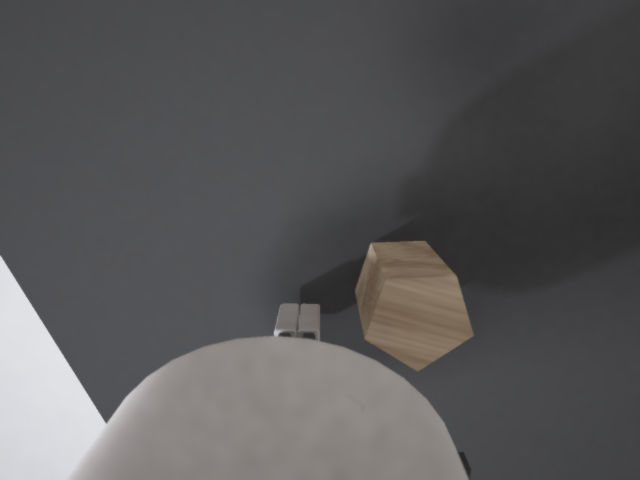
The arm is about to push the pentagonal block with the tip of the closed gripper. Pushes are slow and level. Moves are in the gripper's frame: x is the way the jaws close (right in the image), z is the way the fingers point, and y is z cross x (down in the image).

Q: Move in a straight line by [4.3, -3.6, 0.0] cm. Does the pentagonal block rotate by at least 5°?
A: Yes

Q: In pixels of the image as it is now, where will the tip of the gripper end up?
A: [400, 240]
